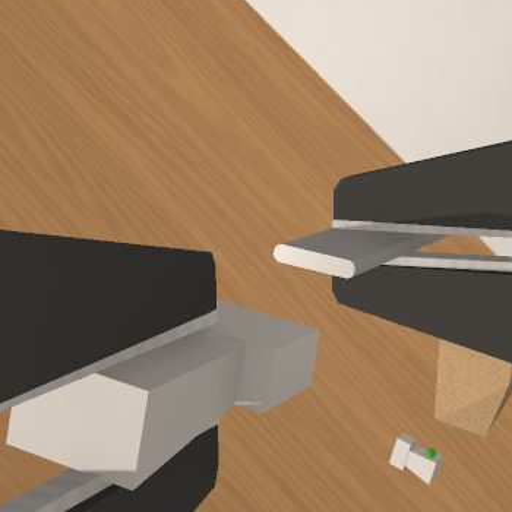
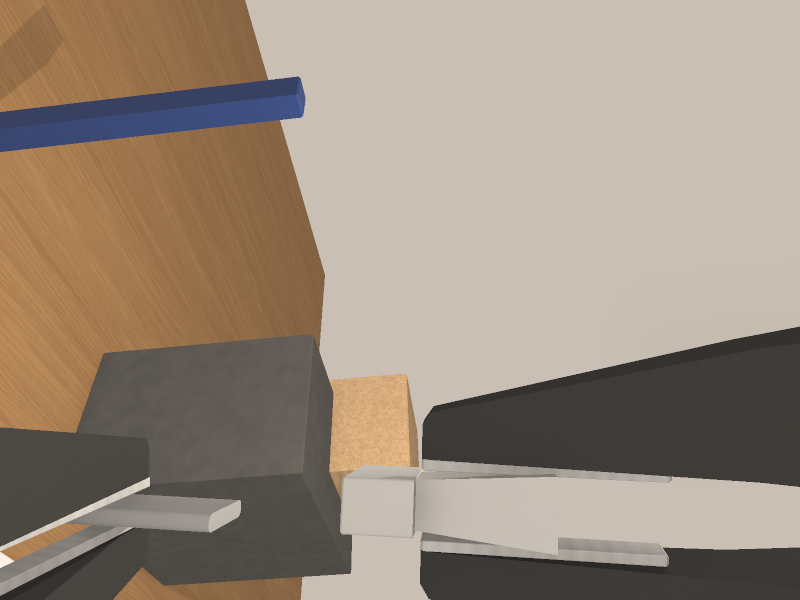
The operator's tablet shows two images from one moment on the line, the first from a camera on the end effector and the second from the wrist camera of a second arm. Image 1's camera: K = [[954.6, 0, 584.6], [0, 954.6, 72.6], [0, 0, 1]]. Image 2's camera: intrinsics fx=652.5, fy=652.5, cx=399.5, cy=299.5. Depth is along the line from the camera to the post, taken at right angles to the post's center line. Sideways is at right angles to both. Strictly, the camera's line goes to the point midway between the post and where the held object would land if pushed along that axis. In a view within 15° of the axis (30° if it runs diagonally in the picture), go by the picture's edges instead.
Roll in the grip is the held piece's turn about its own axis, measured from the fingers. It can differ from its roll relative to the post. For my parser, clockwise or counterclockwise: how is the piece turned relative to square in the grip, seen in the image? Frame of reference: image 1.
clockwise
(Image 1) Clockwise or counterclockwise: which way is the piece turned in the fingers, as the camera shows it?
clockwise
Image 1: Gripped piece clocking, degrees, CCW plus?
-12°
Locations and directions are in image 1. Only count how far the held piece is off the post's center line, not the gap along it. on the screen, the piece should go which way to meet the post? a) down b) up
b
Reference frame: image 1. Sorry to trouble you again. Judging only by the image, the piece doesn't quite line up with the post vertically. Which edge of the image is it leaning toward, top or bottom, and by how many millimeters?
Bottom, 7.3 mm
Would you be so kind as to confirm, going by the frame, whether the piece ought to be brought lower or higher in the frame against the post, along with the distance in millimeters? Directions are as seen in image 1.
Higher, 7.3 mm
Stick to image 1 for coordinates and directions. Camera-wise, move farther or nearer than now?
Farther
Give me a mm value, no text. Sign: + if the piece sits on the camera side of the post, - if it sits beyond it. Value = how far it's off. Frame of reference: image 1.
1.7
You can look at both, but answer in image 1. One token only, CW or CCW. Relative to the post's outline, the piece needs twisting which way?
CCW
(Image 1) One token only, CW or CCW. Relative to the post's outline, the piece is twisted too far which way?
CW
